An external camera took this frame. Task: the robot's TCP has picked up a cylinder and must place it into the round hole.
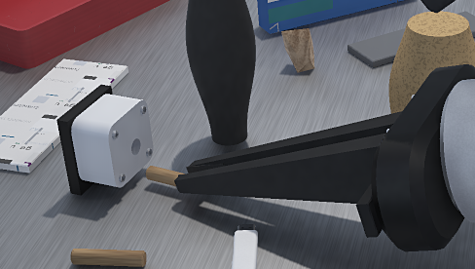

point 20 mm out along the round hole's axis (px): (170, 153)
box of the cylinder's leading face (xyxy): [145, 166, 152, 178]
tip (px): (149, 172)
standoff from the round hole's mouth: 6.6 mm

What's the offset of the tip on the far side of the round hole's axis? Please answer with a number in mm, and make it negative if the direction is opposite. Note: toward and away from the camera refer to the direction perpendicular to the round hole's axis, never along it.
6.6

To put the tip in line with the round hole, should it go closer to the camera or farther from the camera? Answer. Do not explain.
closer
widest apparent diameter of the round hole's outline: 17 px
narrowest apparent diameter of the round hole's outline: 9 px
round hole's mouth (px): (136, 146)
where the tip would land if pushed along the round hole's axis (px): (138, 170)
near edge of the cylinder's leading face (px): (145, 171)
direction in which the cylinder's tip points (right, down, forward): [-0.90, -0.22, 0.36]
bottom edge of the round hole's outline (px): (134, 155)
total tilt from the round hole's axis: 5°
